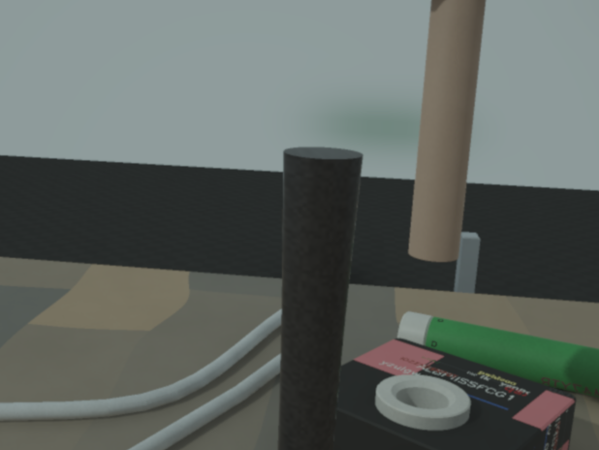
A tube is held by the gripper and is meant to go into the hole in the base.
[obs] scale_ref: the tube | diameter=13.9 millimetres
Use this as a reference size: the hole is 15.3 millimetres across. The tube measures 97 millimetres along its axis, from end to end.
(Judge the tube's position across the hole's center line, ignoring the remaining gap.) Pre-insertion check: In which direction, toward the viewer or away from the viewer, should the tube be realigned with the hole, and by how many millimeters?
Toward the viewer, 4 mm
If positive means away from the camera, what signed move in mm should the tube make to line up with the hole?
-4 mm
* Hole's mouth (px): (423, 394)
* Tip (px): (433, 254)
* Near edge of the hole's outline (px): (421, 405)
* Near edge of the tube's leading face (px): (432, 261)
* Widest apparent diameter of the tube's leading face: 50 px
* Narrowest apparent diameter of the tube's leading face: 13 px
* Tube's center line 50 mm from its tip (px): (450, 75)
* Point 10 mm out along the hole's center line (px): (426, 362)
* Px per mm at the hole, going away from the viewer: 1.5
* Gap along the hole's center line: 41 mm
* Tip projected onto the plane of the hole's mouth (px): (420, 387)
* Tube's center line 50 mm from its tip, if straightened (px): (450, 75)
